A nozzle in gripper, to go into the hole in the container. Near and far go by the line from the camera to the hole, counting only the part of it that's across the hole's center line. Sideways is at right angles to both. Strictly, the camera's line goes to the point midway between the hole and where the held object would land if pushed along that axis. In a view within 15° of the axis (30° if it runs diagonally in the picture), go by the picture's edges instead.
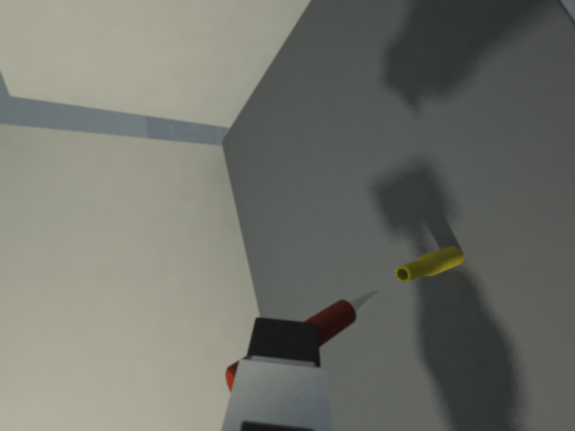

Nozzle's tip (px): (377, 291)
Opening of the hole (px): (402, 274)
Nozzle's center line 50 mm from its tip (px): (319, 328)
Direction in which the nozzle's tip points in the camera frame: [0.76, -0.18, 0.62]
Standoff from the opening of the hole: 77.2 mm
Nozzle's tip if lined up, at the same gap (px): (341, 296)
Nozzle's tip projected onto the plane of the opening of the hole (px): (437, 267)
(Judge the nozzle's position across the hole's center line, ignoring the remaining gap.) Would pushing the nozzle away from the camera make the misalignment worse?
No
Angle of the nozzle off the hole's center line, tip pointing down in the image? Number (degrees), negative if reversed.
-7
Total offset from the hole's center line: 30.0 mm
